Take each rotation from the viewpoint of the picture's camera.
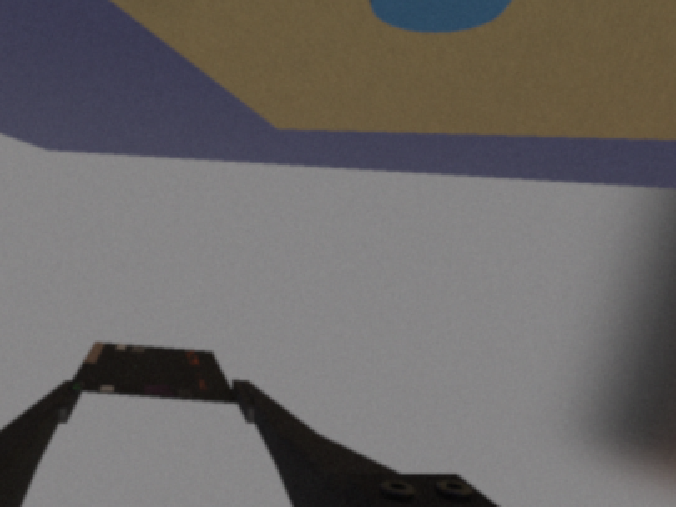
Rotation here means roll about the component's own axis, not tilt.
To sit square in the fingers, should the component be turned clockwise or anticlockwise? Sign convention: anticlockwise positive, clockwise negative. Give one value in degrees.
+5
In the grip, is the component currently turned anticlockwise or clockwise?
Clockwise
